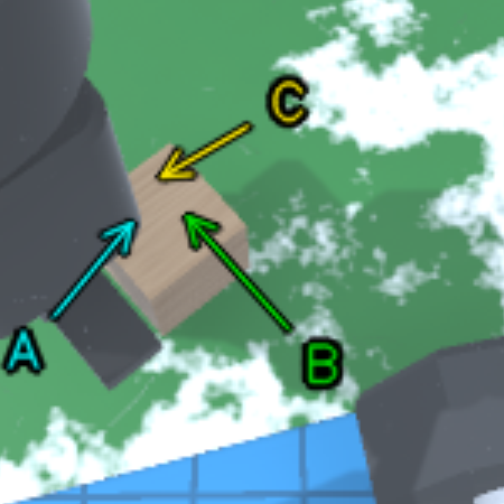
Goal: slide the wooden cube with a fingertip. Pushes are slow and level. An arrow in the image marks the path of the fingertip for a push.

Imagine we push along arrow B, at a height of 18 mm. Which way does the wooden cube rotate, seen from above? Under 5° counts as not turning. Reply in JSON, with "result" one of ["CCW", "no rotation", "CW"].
{"result": "CCW"}
